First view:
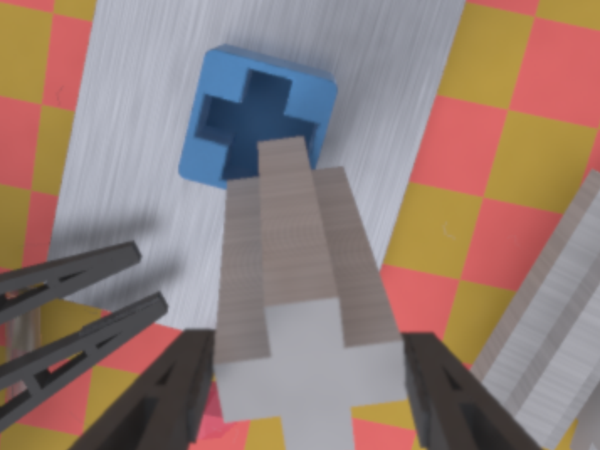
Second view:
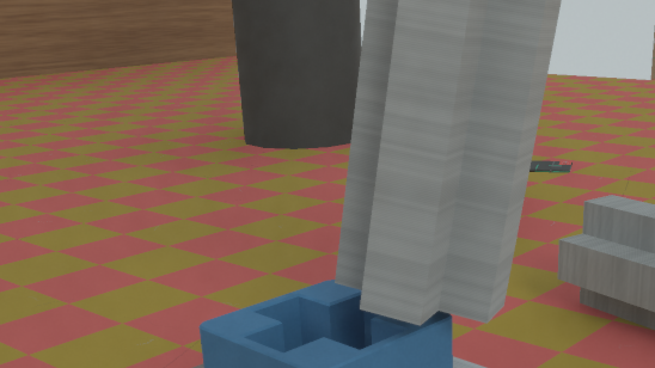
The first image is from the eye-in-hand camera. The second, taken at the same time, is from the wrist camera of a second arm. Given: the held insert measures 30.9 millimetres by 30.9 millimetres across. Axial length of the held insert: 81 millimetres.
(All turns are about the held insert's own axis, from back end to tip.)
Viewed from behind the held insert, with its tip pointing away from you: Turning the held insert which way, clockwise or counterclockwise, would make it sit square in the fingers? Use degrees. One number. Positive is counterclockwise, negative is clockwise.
-7
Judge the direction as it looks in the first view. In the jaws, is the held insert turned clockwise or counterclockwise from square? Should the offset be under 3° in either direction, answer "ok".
counterclockwise
